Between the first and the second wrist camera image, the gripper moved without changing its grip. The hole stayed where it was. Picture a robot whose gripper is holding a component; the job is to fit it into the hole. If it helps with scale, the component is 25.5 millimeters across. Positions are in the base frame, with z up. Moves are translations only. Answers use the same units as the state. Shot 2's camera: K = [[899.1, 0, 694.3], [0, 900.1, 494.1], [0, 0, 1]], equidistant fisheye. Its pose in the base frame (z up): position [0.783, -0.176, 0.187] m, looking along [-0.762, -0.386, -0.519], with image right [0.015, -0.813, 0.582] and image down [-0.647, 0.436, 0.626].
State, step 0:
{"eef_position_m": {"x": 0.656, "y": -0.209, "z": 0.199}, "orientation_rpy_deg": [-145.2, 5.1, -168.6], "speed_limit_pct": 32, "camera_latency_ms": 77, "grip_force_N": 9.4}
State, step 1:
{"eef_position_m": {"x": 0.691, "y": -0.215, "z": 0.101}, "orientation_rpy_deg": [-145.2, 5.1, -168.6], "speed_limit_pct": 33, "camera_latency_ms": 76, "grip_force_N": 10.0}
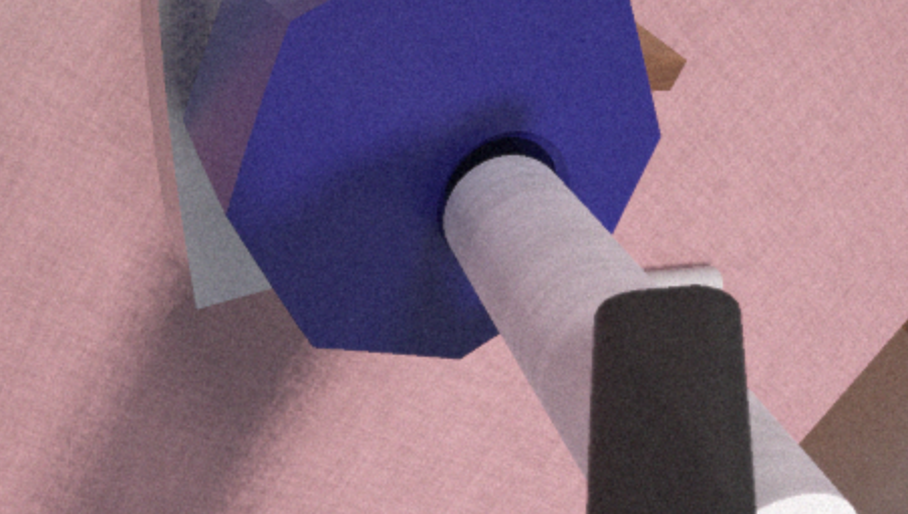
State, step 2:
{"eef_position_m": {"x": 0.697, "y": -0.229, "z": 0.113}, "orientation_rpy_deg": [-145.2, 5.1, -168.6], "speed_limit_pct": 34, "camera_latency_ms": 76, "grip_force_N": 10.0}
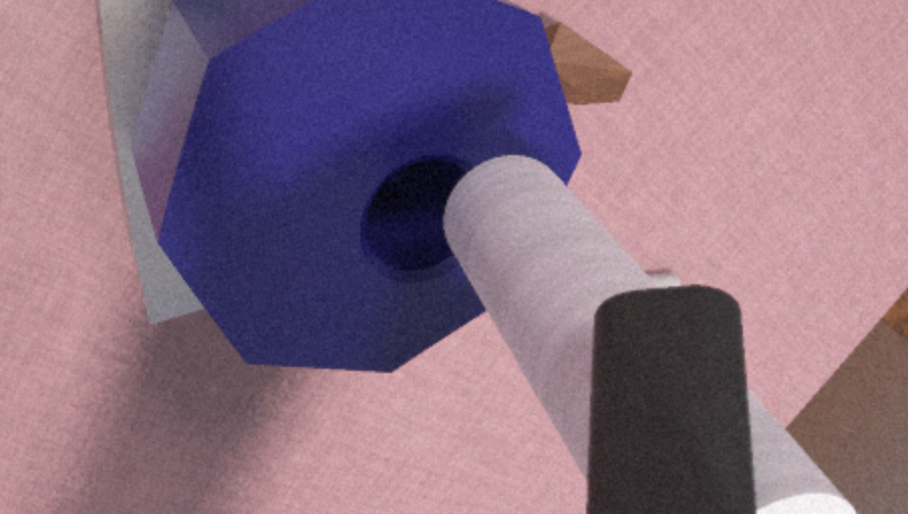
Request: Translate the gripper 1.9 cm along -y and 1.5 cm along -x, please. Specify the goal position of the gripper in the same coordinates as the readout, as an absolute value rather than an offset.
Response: {"x": 0.682, "y": -0.248, "z": 0.113}
